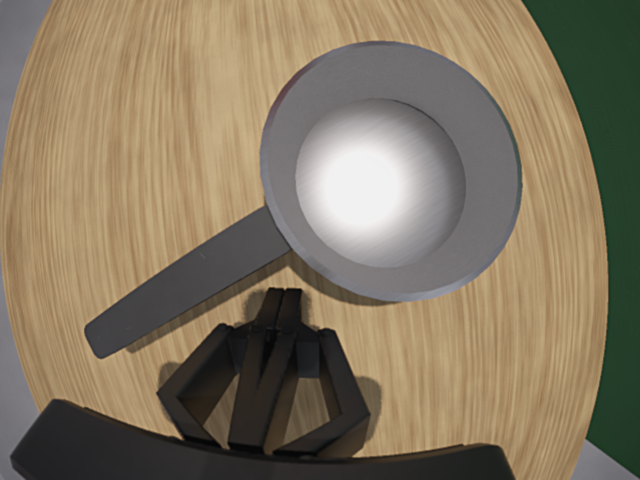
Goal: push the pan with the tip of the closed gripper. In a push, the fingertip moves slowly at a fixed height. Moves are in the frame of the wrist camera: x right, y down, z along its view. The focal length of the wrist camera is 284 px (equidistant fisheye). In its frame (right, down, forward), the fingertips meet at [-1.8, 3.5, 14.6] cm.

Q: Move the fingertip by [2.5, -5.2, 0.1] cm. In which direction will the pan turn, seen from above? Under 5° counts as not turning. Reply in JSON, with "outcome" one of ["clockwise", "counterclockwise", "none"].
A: {"outcome": "clockwise"}

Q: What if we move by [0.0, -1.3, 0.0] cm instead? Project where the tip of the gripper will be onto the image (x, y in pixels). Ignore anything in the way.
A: [285, 281]

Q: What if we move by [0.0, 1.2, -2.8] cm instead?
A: [279, 348]

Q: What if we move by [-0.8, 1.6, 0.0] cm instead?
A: [271, 334]
